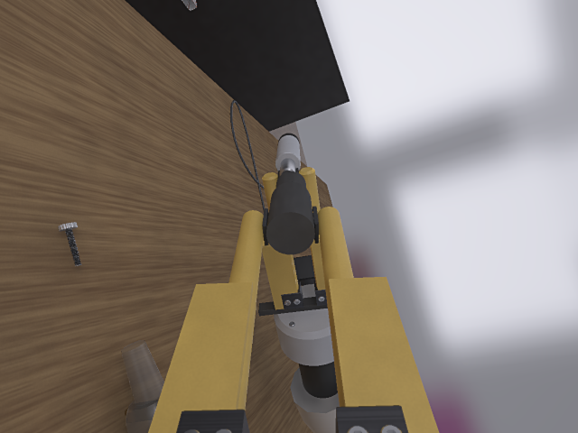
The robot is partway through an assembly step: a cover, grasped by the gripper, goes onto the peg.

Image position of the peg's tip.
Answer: (287, 176)

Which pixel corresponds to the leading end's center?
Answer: (291, 185)

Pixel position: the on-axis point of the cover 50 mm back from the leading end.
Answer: (290, 220)

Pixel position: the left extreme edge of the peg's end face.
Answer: (280, 176)

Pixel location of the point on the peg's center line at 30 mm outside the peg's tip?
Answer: (286, 192)

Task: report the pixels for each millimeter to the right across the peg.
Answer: 1.5

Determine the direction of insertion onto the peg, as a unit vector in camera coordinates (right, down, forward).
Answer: [0.01, -0.44, 0.90]

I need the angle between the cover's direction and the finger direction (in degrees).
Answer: 6°

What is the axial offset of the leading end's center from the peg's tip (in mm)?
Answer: 18.7 mm

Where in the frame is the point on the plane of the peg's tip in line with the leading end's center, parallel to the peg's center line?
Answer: (291, 175)

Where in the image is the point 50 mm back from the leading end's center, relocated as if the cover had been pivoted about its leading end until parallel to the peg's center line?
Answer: (290, 220)

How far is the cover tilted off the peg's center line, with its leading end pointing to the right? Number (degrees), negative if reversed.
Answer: 0

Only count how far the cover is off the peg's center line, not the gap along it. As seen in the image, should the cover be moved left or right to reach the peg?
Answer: Left

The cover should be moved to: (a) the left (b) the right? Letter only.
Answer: a

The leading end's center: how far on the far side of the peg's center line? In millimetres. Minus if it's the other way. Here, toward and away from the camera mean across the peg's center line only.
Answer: -0.7
